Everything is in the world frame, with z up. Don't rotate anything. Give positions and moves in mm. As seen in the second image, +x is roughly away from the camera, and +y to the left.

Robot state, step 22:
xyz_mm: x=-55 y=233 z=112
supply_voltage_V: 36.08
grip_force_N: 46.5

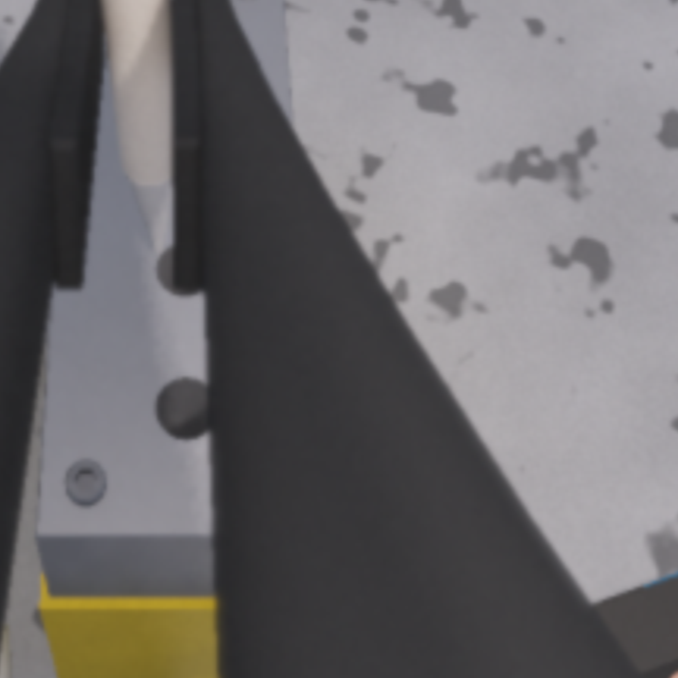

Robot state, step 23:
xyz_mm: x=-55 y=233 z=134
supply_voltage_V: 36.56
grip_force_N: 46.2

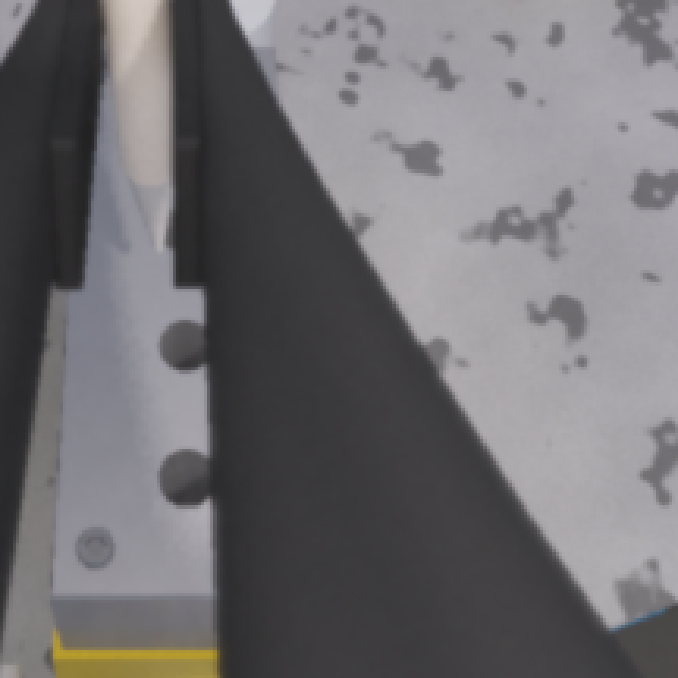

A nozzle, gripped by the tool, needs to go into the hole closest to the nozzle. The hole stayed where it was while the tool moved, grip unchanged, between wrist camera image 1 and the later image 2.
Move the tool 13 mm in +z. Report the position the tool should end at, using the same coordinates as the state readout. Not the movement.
x=-55 y=233 z=147
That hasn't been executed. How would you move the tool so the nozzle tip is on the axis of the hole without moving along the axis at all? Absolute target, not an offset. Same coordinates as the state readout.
x=-57 y=229 z=134
